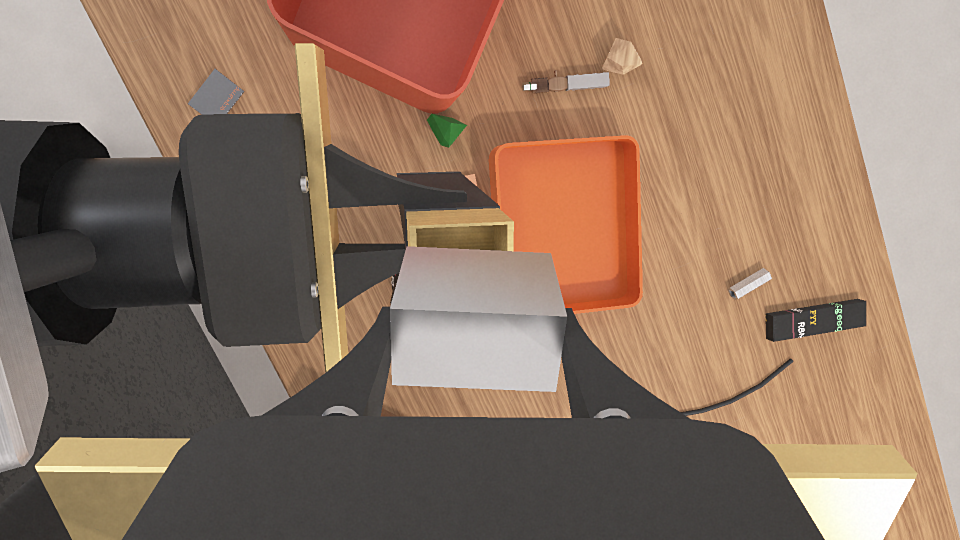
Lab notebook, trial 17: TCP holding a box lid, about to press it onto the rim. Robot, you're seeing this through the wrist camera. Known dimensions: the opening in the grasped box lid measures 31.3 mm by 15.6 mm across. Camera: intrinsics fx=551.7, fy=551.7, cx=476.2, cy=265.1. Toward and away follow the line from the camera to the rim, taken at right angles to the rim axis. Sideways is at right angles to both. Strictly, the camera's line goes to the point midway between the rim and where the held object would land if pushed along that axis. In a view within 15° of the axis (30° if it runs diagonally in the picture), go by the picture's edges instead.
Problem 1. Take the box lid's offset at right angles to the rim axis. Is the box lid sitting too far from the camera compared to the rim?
Yes
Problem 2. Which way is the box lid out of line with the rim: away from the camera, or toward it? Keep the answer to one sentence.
It is out of line away from the camera.
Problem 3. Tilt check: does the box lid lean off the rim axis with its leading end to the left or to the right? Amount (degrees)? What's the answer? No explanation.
14° right
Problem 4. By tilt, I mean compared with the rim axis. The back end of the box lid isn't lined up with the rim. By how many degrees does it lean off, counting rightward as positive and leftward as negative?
-14°
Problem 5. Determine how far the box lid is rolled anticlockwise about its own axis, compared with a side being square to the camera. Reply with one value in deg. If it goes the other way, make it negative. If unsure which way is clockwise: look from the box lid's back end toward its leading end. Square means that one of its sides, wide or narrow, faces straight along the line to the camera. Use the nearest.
-2
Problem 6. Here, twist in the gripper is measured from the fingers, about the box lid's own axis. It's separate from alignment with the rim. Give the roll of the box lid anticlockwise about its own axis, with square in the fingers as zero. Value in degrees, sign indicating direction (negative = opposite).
-2
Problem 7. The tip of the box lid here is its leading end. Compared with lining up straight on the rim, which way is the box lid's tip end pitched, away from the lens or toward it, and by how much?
Toward the lens, 6°
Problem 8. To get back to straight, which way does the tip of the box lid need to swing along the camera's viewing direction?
Away from the camera
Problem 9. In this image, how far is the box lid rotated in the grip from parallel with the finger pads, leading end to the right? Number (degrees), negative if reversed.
0
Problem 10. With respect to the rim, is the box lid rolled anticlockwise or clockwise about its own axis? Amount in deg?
2° clockwise
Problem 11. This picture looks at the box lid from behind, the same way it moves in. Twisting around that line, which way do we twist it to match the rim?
Counterclockwise.
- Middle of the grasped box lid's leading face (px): (477, 283)
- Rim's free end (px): (462, 248)
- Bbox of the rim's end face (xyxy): [409, 221, 513, 274]
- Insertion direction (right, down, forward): [-0.16, -0.27, 0.95]
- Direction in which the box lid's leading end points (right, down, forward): [0.01, -0.47, 0.88]
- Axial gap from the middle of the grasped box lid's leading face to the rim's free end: 25.0 mm
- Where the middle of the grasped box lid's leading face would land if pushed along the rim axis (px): (463, 257)
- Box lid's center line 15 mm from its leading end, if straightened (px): (487, 303)
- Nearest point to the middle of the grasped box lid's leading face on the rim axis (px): (476, 272)
